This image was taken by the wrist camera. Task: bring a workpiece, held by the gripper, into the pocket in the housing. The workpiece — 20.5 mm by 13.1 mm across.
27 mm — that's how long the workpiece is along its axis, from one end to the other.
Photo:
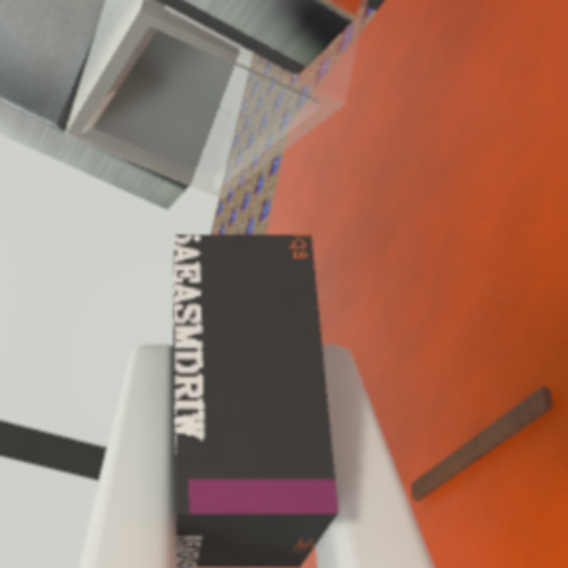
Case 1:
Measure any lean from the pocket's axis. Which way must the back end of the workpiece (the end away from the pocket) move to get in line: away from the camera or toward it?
Away from the camera

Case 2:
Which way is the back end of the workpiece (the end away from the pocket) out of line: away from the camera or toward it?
Toward it

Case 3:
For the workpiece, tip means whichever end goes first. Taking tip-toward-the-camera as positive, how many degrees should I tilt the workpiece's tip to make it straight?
14.3 degrees

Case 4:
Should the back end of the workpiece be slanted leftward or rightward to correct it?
It should be slanted leftward.

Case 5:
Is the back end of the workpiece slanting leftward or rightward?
It slants rightward.

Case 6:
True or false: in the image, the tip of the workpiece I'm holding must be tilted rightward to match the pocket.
True

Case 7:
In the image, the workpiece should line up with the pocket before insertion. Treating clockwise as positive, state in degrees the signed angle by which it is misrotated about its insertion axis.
-22.2°

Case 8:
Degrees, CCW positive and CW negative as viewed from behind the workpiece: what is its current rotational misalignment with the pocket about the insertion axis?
22.2°

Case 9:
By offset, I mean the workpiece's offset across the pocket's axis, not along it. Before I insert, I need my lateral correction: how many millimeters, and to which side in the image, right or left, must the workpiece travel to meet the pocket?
9 mm, left

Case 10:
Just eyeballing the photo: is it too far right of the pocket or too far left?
It's too far right.

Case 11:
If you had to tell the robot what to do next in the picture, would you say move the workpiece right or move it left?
I'd say move it left.

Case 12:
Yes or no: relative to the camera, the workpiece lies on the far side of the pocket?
Yes
